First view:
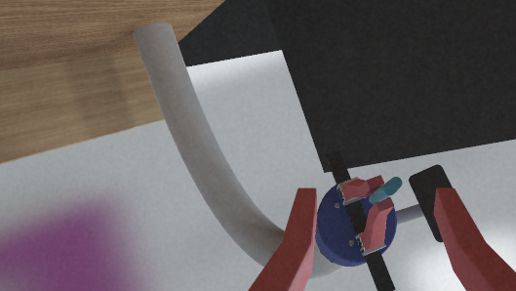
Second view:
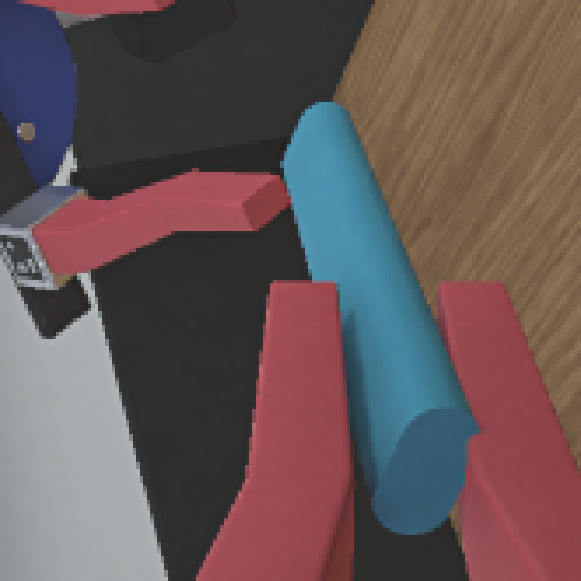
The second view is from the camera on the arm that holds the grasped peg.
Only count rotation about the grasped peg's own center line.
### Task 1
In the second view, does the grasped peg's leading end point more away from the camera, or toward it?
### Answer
Away

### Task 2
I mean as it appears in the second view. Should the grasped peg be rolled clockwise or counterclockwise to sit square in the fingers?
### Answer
Counterclockwise

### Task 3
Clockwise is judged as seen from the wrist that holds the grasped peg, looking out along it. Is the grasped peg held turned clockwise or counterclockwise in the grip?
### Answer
Clockwise

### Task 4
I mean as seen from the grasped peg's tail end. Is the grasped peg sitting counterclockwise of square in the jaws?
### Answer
No
